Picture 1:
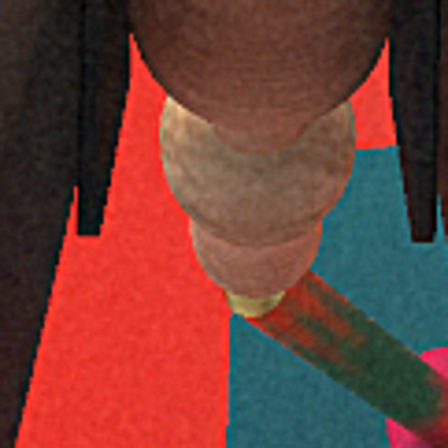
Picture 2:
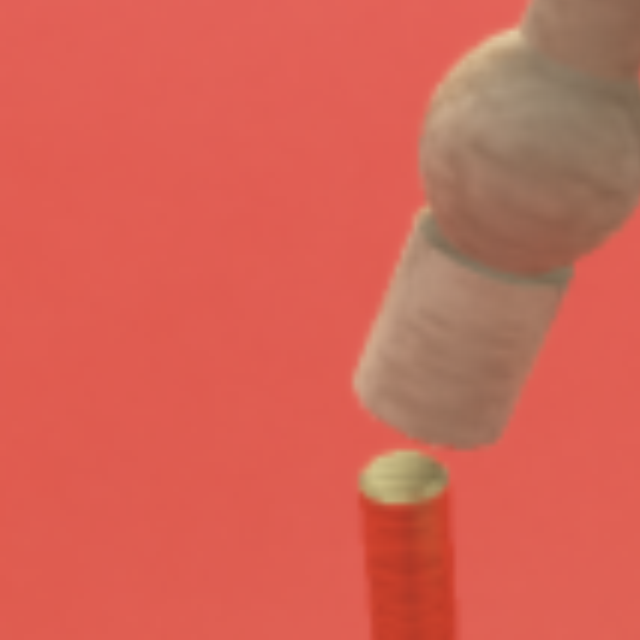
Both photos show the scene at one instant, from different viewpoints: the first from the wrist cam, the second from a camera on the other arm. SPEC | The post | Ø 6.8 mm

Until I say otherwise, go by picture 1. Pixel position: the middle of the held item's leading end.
[256, 227]
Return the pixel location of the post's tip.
[251, 273]
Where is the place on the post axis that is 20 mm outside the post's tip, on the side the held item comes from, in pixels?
[164, 208]
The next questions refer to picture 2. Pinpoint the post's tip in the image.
[403, 471]
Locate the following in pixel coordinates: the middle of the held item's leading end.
[428, 405]
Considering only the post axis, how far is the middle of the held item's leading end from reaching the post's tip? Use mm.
4.1 mm
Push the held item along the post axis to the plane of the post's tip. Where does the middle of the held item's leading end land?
[431, 450]
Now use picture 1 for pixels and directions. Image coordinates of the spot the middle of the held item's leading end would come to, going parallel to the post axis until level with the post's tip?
[272, 239]
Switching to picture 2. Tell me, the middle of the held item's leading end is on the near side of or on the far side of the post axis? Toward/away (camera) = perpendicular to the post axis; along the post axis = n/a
Far side
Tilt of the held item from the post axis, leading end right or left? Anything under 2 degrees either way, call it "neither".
Left
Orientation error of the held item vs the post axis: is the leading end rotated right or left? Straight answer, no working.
Left
